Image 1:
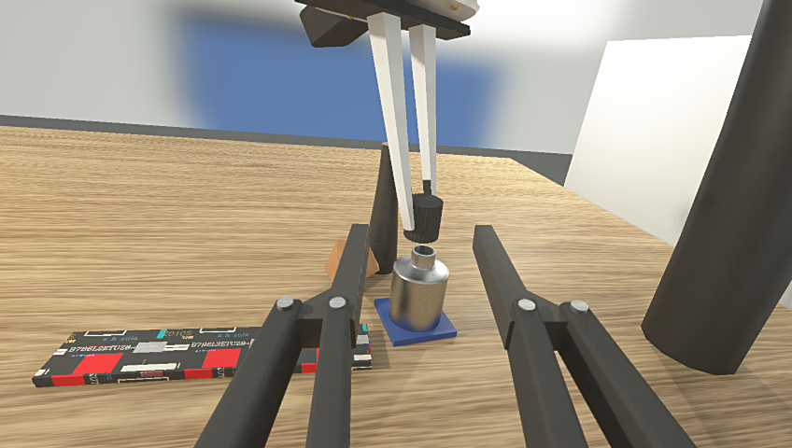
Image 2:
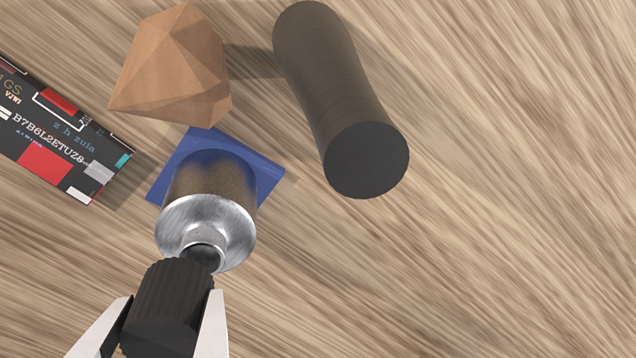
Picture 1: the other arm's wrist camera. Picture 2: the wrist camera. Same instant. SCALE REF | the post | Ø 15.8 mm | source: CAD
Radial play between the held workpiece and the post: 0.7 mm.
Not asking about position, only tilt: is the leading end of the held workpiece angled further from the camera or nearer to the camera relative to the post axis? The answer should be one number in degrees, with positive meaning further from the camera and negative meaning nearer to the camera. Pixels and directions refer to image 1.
3

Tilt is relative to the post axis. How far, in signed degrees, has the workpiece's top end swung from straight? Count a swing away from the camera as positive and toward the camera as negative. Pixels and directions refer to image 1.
-3°

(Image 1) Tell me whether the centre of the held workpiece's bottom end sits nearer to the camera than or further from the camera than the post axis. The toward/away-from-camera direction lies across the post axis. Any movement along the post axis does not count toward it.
Nearer

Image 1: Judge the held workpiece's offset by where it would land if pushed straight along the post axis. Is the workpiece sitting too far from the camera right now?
No
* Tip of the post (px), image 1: (424, 250)
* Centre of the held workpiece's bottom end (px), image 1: (420, 235)
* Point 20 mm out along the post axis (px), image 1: (428, 221)
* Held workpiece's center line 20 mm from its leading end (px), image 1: (424, 205)
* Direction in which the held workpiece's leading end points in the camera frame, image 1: [-0.08, 0.89, 0.44]
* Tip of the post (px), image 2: (201, 260)
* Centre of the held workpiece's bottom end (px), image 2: (179, 283)
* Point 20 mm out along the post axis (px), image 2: (193, 303)
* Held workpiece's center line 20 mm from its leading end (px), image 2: (163, 334)
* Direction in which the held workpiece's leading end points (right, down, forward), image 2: [-0.06, -0.49, 0.87]
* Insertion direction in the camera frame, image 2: [-0.12, -0.49, 0.87]
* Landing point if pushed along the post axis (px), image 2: (185, 258)
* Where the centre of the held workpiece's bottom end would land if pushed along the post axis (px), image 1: (418, 252)

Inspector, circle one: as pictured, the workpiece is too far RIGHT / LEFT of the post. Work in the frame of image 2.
Left

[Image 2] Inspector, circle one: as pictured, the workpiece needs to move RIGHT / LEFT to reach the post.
Right
